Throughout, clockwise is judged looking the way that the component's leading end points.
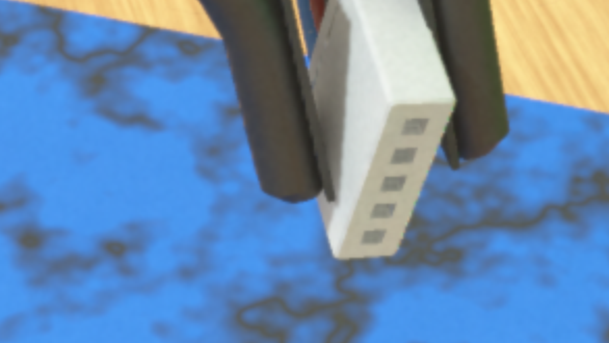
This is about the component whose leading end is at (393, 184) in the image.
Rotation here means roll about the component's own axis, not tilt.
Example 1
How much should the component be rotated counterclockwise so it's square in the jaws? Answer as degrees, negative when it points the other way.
-18
